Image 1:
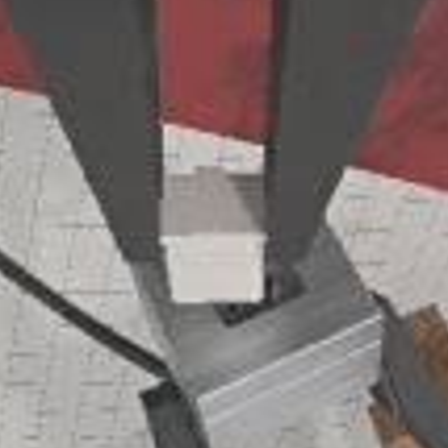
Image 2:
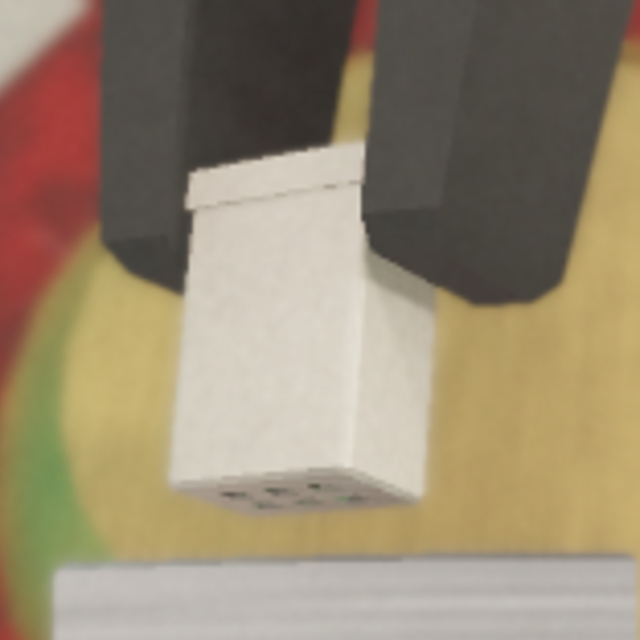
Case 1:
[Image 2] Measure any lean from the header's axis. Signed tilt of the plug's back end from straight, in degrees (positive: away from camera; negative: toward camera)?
+2°
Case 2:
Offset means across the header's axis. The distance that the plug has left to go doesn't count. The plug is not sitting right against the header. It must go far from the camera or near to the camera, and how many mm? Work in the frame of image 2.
Near to the camera, by 2 mm.
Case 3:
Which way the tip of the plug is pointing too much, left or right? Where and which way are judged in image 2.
It points too much to the left.
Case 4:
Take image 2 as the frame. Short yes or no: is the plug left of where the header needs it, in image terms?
Yes
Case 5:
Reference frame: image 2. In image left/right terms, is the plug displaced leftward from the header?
Yes
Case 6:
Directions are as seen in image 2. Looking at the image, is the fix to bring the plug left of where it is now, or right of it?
The fix is to bring it right.
